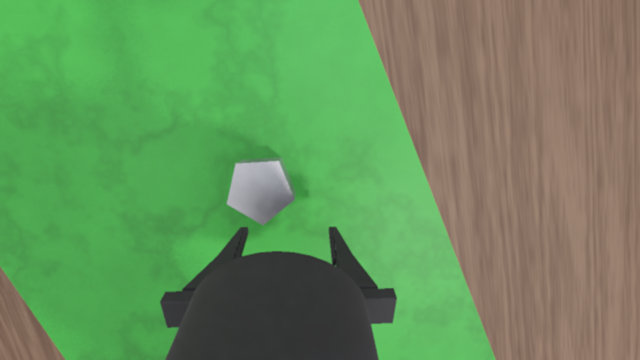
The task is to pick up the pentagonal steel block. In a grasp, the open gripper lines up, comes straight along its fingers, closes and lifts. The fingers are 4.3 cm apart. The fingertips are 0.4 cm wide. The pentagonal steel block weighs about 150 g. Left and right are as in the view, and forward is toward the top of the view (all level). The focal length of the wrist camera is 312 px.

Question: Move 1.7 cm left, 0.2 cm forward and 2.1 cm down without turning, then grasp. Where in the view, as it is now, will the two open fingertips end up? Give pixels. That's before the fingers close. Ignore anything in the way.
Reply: (225, 214) and (297, 214)

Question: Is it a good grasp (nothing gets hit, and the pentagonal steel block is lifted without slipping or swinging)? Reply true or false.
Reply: false
